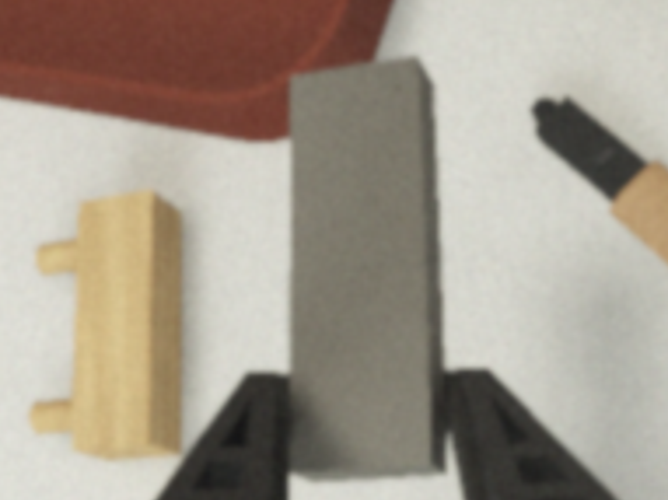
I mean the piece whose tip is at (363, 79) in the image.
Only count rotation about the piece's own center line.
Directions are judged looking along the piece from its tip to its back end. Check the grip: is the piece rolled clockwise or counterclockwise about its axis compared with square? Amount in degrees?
clockwise, 20 degrees
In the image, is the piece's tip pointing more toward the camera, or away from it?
away
